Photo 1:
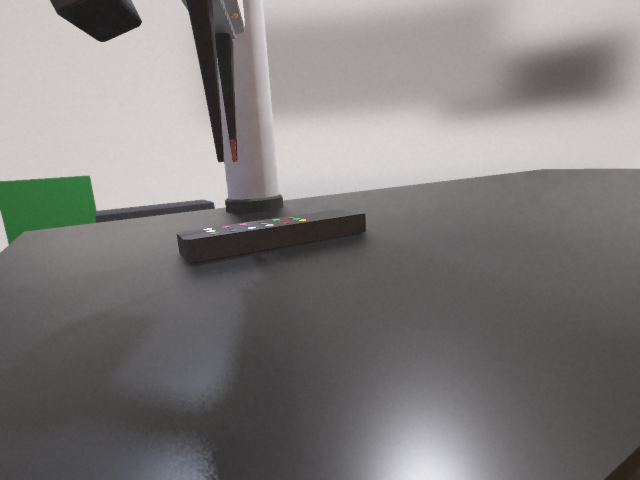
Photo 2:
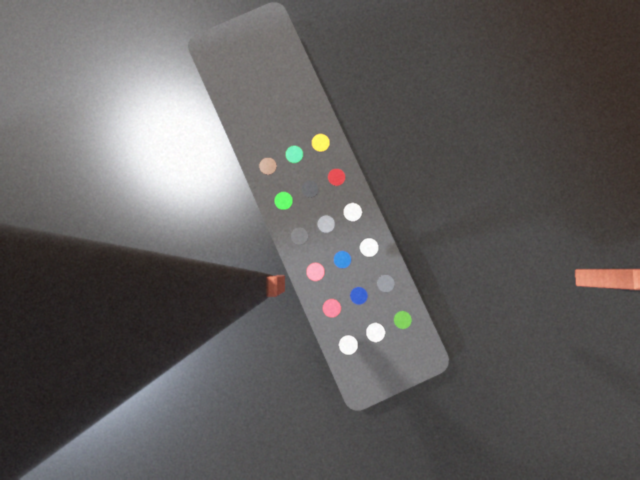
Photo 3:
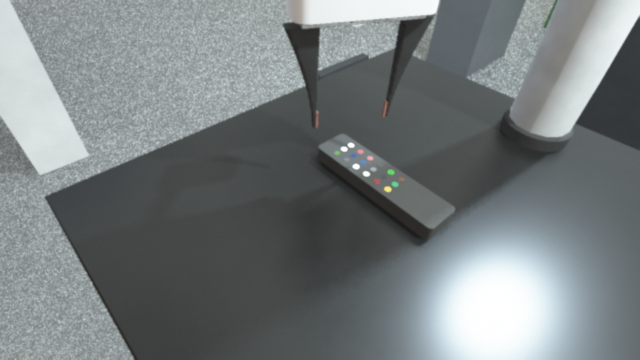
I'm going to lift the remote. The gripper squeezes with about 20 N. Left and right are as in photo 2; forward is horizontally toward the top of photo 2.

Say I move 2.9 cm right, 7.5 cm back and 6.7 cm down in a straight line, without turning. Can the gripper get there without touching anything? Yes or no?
Yes
